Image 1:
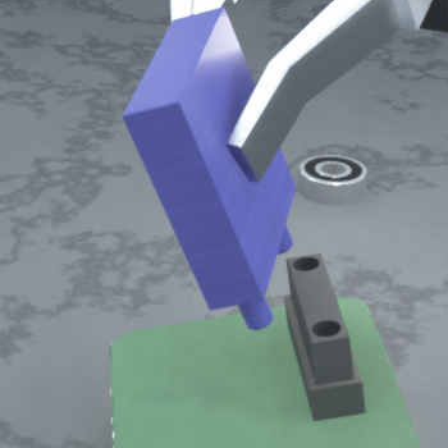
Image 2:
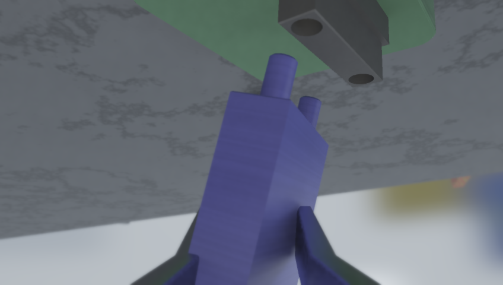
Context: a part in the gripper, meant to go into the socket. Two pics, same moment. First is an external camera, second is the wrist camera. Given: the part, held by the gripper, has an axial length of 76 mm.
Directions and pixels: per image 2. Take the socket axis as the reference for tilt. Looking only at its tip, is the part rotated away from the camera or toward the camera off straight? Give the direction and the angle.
Toward the camera, 6.5°
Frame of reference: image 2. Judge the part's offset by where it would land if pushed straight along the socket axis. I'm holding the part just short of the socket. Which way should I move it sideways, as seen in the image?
Right.
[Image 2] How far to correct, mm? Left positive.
-11.2 mm
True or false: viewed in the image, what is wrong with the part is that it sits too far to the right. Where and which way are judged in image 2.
False
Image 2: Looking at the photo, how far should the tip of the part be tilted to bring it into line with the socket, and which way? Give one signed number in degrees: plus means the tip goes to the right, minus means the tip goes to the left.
-11.7°
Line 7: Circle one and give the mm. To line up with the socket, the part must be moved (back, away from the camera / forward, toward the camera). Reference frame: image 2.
Forward, toward the camera, 5.1 mm
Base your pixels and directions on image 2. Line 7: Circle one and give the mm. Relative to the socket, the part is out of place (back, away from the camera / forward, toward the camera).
Back, away from the camera, 5.1 mm
